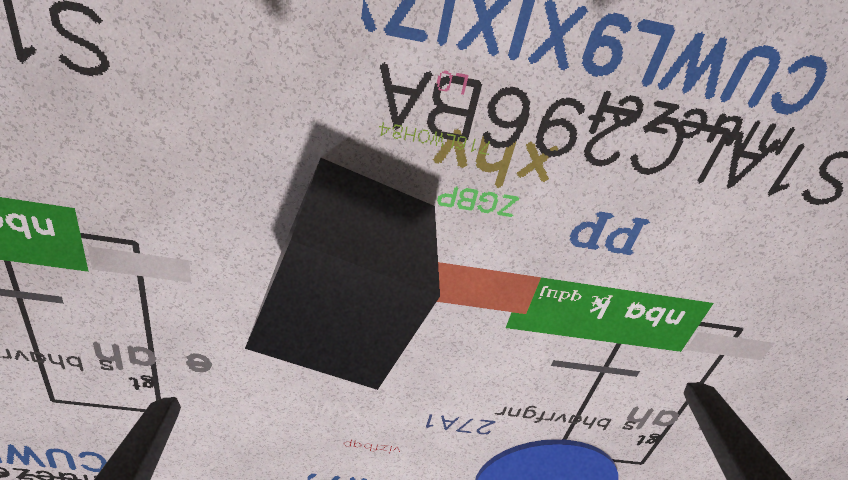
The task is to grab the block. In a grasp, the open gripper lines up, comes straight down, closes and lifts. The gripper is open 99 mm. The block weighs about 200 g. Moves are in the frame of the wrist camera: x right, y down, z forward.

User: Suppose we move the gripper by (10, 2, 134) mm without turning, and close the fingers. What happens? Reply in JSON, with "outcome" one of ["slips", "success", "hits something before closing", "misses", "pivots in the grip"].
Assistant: {"outcome": "hits something before closing"}
